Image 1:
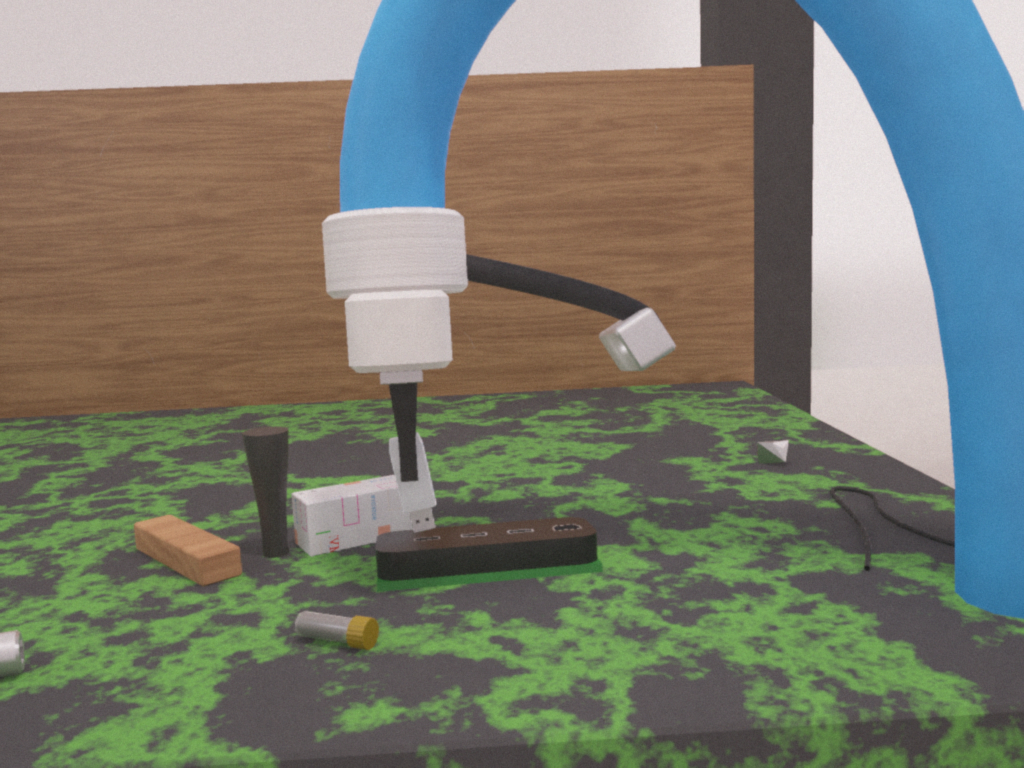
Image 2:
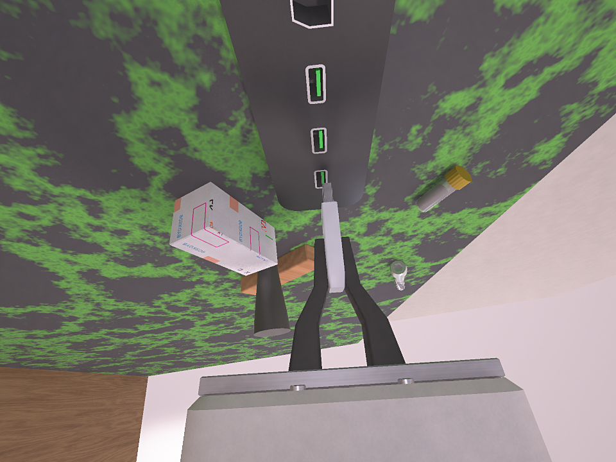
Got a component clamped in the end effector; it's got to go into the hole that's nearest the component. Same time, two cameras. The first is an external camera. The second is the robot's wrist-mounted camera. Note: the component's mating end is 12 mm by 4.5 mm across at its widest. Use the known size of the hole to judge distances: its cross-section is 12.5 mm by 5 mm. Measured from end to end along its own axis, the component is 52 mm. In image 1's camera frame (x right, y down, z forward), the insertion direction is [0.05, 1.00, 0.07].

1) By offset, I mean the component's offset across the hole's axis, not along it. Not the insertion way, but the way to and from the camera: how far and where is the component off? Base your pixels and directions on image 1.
2 mm too close to the camera

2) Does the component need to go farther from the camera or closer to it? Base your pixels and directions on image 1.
Farther from the camera, by 2 mm.

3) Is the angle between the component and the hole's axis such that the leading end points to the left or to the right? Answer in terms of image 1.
right

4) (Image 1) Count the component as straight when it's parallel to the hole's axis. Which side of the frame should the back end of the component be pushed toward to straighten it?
Right

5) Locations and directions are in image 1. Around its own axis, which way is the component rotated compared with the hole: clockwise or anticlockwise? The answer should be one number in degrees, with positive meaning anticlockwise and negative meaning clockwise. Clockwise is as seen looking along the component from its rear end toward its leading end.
-1
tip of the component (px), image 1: [424, 529]
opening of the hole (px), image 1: [426, 538]
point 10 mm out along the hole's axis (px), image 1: [425, 520]
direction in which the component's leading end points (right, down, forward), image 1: [0.21, 0.97, 0.08]
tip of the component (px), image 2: [326, 188]
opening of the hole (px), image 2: [321, 179]
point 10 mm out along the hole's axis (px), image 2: [322, 194]
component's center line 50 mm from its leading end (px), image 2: [336, 284]
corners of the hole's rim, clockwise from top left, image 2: [315, 171], [325, 170], [326, 186], [317, 187]
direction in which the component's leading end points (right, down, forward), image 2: [-0.06, -0.93, 0.36]
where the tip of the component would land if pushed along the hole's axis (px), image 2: [325, 180]
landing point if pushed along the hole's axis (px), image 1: [425, 539]

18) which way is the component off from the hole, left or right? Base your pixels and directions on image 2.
right

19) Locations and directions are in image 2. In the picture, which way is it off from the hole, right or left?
right
